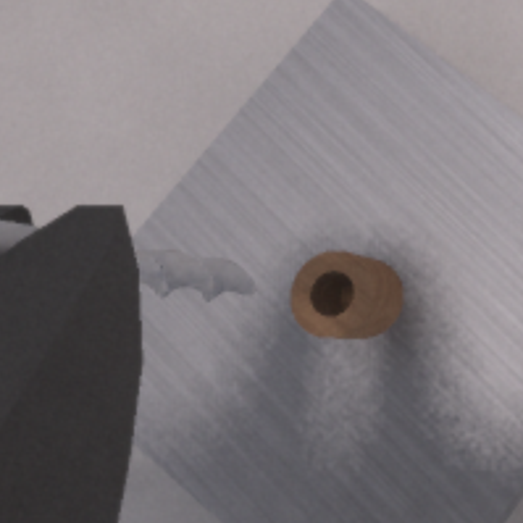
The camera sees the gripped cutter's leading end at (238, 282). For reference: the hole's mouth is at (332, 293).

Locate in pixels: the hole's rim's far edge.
(310, 290)
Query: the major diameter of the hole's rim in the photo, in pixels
47 px
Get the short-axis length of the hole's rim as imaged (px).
42 px
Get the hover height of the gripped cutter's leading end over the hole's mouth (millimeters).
30 mm
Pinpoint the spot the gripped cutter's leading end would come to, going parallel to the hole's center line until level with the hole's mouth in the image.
(327, 294)
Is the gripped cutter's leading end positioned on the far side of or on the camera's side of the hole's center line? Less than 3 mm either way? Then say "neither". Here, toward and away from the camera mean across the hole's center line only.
neither
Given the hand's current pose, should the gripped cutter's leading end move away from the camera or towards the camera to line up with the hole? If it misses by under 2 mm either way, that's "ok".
ok
